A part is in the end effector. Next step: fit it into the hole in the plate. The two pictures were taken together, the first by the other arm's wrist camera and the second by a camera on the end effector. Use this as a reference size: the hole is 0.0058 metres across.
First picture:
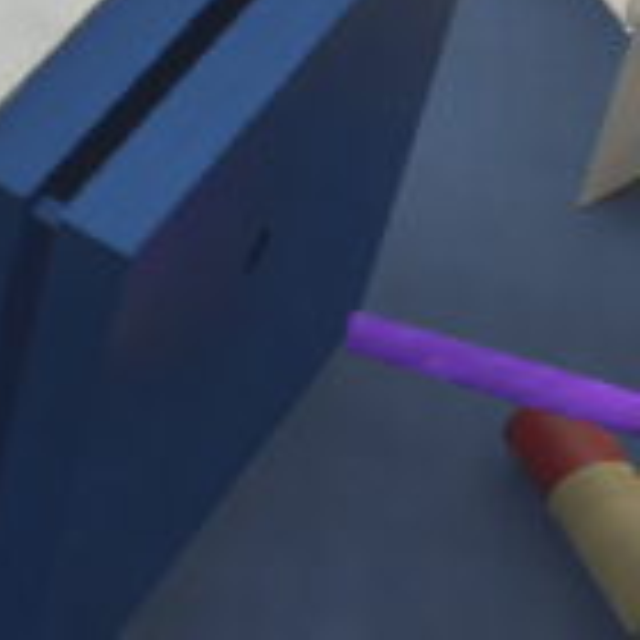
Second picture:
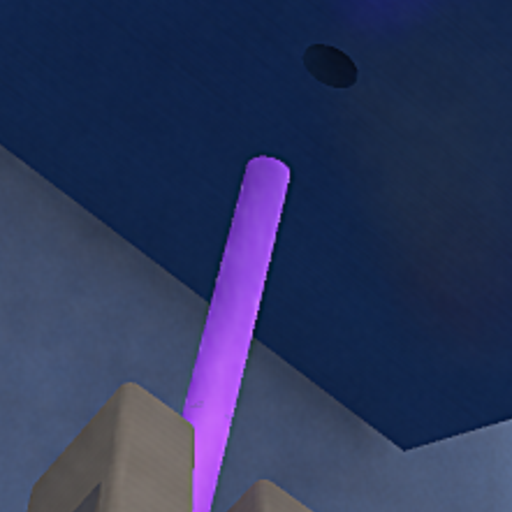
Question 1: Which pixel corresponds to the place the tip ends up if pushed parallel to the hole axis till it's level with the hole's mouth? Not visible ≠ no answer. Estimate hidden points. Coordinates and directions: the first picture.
[252, 278]
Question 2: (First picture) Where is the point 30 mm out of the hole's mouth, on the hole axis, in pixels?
[544, 409]
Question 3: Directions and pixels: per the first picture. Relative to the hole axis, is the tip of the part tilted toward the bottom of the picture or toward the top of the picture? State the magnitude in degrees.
Down, 14 degrees
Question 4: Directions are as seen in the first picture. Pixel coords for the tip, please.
[350, 331]
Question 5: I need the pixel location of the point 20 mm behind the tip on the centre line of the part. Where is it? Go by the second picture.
[224, 348]
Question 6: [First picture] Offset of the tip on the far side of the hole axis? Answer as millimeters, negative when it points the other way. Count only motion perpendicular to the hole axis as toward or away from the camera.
+4.2
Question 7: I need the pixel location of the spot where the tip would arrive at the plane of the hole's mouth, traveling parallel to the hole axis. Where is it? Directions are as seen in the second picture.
[313, 92]
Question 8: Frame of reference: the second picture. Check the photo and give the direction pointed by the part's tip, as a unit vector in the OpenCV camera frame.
[0.21, -0.79, 0.57]
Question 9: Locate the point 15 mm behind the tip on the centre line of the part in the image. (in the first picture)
[506, 377]
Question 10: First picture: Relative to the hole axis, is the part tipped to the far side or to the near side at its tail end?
Far side
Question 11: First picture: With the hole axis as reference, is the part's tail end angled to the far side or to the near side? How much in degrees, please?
Far side, 2 degrees
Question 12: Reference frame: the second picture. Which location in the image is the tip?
[268, 170]
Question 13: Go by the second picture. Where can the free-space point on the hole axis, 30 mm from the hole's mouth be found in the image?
[190, 308]
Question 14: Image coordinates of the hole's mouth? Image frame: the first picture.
[256, 252]
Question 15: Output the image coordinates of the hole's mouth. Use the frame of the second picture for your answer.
[330, 66]
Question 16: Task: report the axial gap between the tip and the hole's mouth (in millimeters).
10.7 mm
